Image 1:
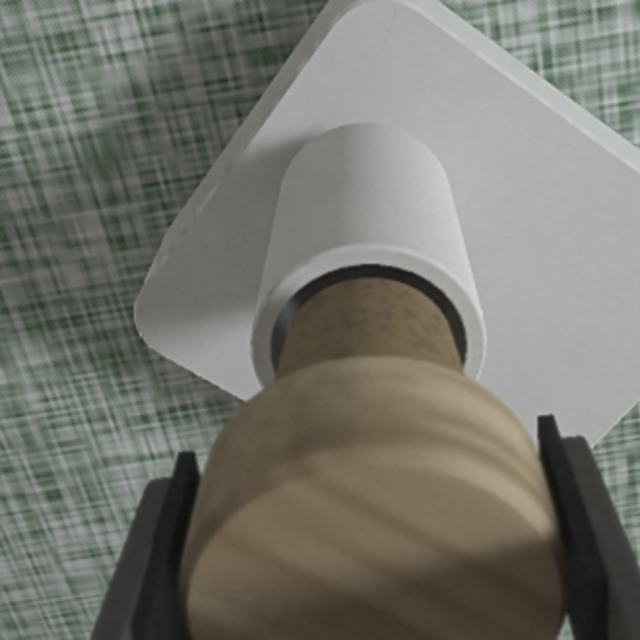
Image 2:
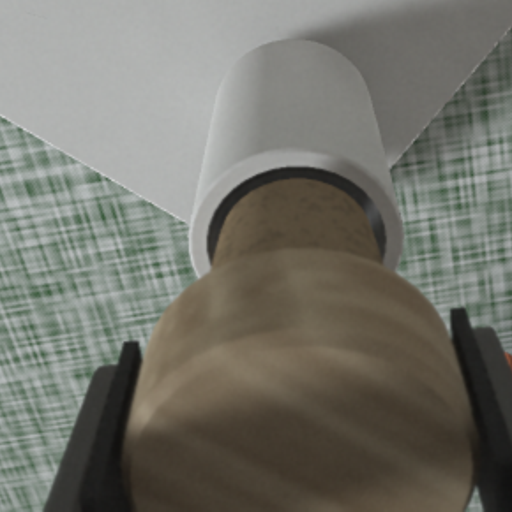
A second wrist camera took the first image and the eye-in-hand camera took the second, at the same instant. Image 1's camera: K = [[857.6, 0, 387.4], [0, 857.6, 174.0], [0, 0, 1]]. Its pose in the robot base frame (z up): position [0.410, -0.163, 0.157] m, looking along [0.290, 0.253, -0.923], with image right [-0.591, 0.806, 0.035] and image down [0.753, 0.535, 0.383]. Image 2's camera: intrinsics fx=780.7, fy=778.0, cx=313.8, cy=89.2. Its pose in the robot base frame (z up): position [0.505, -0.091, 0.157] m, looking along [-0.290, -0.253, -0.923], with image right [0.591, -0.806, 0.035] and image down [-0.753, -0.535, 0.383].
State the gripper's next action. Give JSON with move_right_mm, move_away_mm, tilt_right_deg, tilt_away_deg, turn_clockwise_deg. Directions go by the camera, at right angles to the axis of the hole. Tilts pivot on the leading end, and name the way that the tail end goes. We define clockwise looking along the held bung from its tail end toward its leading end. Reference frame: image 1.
{"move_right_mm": 0.0, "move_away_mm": 0.0, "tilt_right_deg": 0, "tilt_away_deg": 0, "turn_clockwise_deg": 0}
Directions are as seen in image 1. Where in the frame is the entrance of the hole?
[369, 350]
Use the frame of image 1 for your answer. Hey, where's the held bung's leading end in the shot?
[369, 351]
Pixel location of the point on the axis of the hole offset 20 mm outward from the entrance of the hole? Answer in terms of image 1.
[372, 464]
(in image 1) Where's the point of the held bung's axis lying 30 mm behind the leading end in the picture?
[374, 543]
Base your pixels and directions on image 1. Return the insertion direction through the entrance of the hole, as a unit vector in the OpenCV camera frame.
[-0.03, -0.38, 0.92]
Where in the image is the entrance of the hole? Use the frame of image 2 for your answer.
[296, 245]
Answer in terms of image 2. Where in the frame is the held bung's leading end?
[296, 245]
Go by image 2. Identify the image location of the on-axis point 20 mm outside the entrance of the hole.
[299, 347]
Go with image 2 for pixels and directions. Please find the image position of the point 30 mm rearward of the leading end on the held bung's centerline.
[301, 418]
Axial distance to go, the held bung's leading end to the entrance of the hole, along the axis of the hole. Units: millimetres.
0.2 mm
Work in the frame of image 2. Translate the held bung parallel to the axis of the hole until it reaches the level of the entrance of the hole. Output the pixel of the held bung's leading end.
[296, 245]
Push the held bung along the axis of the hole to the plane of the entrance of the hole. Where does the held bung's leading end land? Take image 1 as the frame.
[369, 350]
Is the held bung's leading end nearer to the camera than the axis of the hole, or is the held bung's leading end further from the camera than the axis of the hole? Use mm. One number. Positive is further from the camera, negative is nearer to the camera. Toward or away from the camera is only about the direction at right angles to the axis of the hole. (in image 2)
0.0
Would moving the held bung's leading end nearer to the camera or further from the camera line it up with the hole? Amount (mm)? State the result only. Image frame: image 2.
0.0 mm
